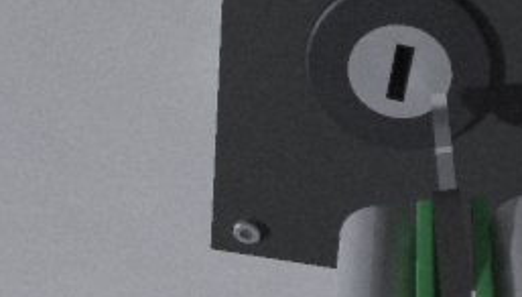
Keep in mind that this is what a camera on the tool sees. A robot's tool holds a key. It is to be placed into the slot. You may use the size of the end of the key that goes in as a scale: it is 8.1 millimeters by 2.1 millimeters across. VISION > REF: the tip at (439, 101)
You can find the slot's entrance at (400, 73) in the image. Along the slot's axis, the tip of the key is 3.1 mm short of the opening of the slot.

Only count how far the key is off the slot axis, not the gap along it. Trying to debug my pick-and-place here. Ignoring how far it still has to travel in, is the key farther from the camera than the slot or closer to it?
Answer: Farther
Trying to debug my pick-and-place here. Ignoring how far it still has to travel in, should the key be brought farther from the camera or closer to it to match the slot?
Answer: Closer
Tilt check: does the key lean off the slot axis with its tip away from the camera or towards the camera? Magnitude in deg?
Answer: towards, 8 deg
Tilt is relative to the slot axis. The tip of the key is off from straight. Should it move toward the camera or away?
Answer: away
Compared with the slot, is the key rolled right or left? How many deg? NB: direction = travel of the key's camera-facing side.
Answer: left, 18 deg
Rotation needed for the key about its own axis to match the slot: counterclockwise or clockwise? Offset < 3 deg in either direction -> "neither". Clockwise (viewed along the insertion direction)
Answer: clockwise
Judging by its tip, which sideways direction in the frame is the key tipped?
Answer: Left
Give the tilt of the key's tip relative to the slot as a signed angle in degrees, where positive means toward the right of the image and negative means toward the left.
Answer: -4°
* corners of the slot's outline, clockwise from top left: (396, 43), (415, 47), (403, 102), (385, 98)
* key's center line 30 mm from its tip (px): (456, 272)
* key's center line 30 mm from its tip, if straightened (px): (440, 246)
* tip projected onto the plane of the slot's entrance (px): (438, 88)
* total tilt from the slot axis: 9 deg
